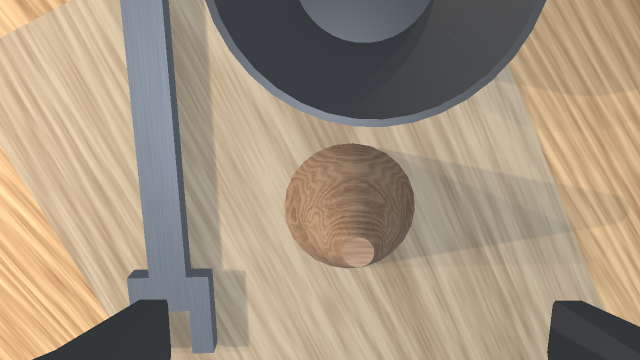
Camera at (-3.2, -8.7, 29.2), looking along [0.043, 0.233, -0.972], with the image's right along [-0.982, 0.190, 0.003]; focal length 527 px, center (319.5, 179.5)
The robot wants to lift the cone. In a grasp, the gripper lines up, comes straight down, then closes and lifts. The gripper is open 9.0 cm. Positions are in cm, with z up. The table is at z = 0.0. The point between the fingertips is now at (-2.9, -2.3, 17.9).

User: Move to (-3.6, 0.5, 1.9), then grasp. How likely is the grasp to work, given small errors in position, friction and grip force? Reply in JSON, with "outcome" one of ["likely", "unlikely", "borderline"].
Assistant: {"outcome": "likely"}

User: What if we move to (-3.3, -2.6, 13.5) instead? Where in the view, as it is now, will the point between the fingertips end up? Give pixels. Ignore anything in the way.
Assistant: (359, 244)

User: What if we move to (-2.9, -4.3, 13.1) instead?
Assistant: (337, 193)

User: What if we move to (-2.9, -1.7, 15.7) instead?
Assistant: (357, 306)

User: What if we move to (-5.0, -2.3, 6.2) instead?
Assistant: (385, 187)
